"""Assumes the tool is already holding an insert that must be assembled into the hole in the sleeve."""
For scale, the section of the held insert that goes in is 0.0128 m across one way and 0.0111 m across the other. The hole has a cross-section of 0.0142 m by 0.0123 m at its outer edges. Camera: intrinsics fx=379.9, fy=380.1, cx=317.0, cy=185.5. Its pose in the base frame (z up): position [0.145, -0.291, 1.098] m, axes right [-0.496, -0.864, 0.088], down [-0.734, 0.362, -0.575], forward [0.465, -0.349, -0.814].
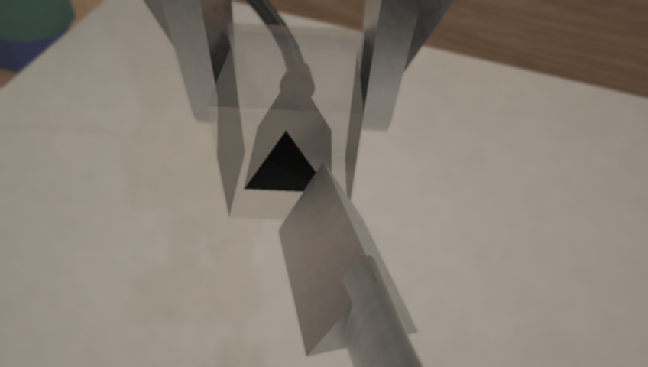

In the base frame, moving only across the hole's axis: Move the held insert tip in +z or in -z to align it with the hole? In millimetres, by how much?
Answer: -z, 0.4 mm

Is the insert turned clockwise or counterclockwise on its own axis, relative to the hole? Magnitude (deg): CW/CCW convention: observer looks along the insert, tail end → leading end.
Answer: 0 degrees

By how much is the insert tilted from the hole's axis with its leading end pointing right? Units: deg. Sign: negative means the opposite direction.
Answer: -14

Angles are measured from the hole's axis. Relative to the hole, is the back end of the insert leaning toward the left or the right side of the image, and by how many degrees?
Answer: Toward the right side, 14 degrees

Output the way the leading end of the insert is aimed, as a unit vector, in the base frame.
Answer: [0.91, -0.28, -0.30]

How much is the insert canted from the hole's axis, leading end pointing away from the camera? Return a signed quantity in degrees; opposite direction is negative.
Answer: 9

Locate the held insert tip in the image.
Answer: (321, 203)

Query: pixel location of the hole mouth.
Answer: (287, 172)

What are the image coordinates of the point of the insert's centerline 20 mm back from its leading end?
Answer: (369, 328)

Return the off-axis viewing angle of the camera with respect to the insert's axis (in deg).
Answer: 43 degrees

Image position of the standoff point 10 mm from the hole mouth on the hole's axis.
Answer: (280, 224)

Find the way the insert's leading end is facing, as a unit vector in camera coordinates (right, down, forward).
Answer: [-0.23, -0.60, 0.77]

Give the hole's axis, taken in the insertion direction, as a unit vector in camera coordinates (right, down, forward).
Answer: [0.03, -0.71, 0.70]

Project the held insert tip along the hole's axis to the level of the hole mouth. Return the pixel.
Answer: (322, 173)

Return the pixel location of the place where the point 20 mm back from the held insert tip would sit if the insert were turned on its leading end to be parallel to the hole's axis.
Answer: (317, 345)
